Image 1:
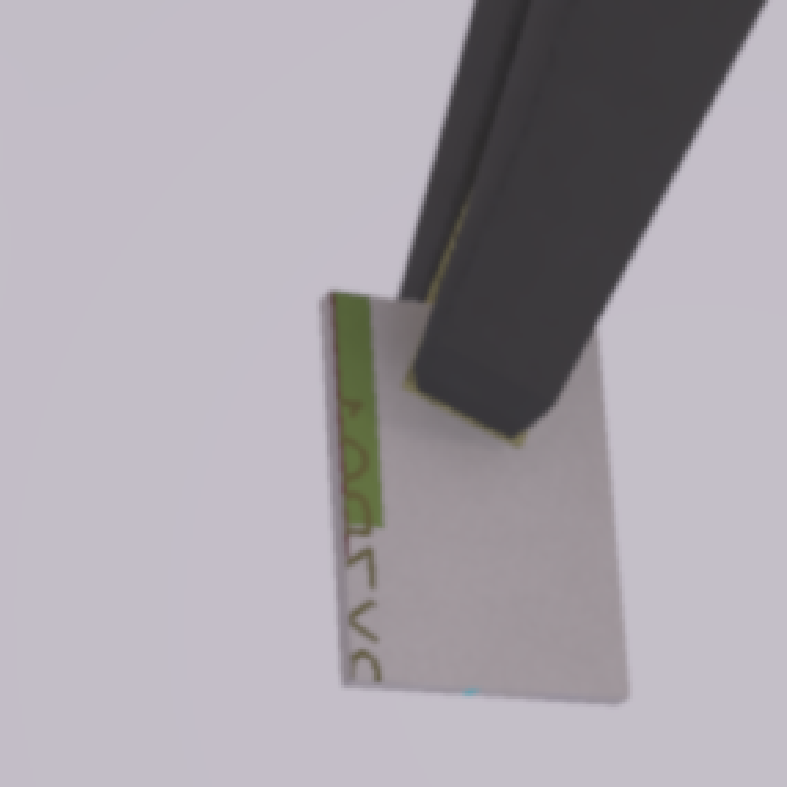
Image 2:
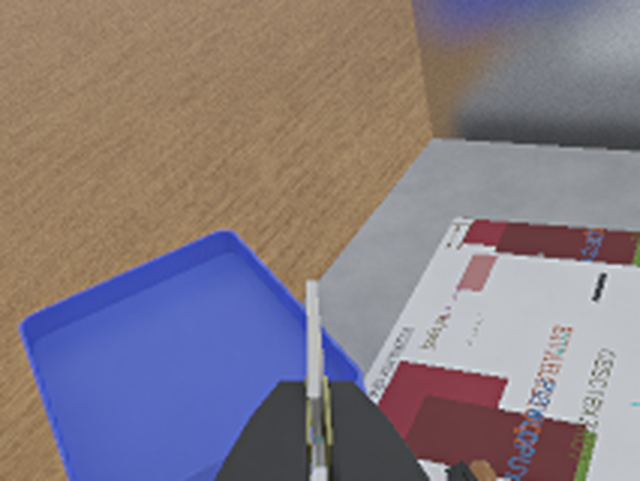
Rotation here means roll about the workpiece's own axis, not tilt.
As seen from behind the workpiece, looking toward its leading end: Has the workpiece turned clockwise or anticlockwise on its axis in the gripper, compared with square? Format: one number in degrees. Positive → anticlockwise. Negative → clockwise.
5
